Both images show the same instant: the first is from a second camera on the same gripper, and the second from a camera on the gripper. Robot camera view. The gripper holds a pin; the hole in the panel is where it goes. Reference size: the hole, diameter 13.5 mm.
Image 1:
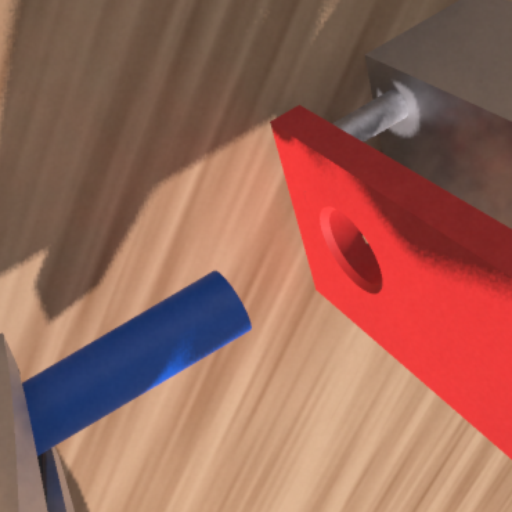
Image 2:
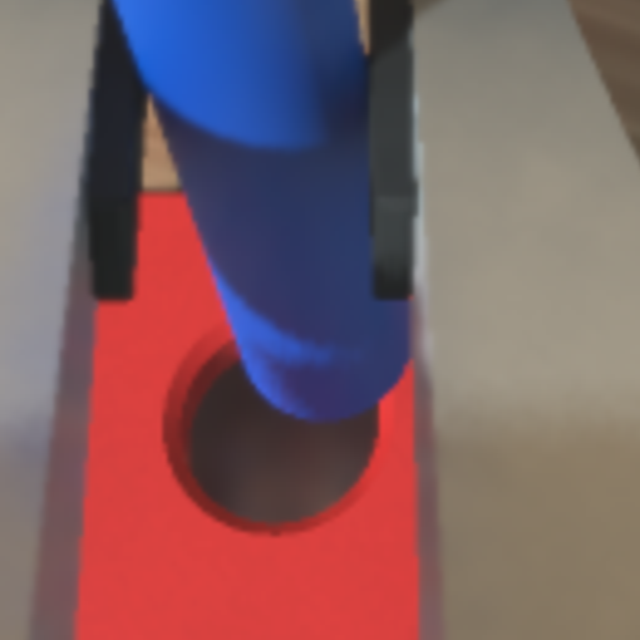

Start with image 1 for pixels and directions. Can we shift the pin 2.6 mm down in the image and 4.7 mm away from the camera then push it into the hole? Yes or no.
Yes. It's already straight, so go ahead.
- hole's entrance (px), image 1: (350,250)
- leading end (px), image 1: (231,300)
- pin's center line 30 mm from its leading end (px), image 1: (57,402)
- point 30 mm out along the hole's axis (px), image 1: (184,348)
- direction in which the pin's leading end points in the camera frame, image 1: [0.86, -0.50, 0.05]
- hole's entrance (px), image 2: (278,417)
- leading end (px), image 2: (327,334)
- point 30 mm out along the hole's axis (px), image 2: (224,259)
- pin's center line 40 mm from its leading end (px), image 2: (253,55)
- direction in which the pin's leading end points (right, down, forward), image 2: [0.05, 0.54, 0.84]
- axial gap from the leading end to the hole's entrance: 21.0 mm
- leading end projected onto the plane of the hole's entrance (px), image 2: (354,438)
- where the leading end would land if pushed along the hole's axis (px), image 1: (350,230)
